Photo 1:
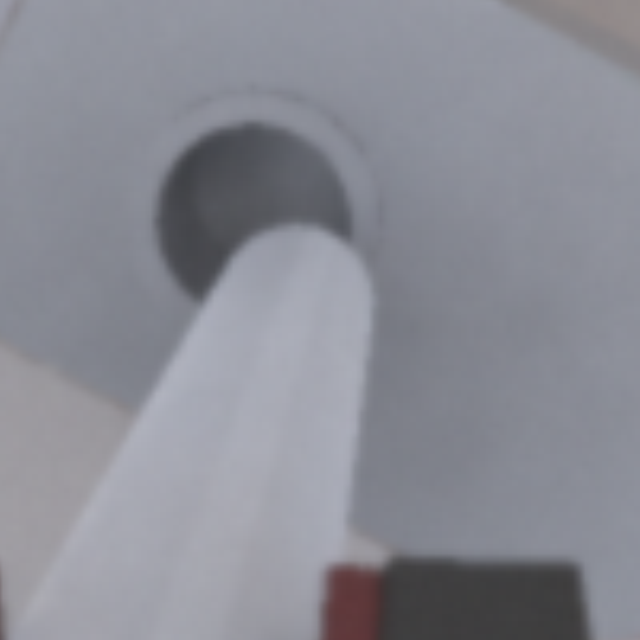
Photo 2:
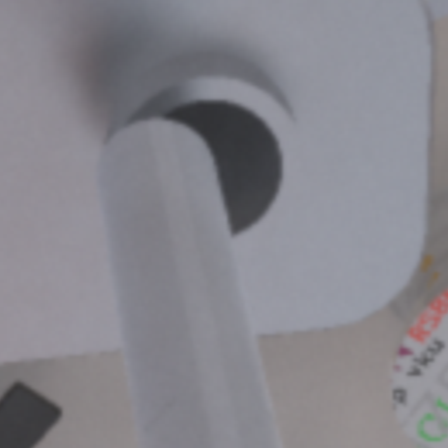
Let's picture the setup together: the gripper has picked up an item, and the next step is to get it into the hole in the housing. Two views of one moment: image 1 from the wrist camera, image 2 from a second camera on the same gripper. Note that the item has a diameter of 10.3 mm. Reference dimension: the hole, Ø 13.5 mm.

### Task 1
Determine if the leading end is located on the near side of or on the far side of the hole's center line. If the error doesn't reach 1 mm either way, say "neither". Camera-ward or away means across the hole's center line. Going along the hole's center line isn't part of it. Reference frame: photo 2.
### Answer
near side
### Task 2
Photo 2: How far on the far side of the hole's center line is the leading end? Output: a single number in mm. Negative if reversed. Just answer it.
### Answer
-4
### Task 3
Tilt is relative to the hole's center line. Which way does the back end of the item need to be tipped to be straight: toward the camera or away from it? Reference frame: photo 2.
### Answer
The back end needs to be tipped toward the camera.
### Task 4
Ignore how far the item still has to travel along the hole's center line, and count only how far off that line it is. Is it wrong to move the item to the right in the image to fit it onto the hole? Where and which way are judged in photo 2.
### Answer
No
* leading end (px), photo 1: [296, 302]
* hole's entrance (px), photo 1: [253, 222]
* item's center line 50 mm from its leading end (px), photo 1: [264, 396]
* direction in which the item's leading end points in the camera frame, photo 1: [0.03, -0.21, 0.98]
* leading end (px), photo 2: [155, 176]
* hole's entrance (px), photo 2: [208, 172]
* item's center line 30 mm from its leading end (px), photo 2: [196, 382]
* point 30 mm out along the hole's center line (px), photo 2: [257, 358]
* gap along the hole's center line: 5 mm
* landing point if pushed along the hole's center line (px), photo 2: [149, 148]
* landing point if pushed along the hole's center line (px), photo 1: [300, 293]
